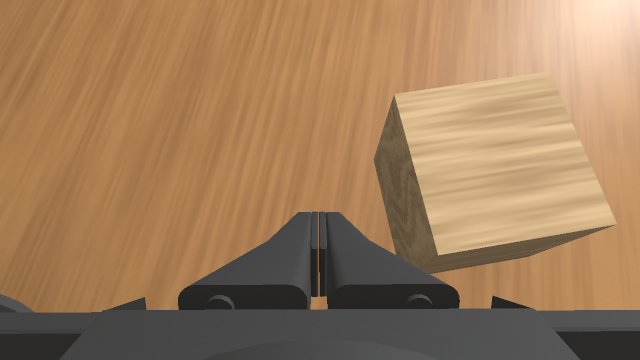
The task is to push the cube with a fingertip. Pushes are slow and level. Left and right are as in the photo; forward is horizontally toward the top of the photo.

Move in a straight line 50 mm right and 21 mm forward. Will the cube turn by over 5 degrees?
No.
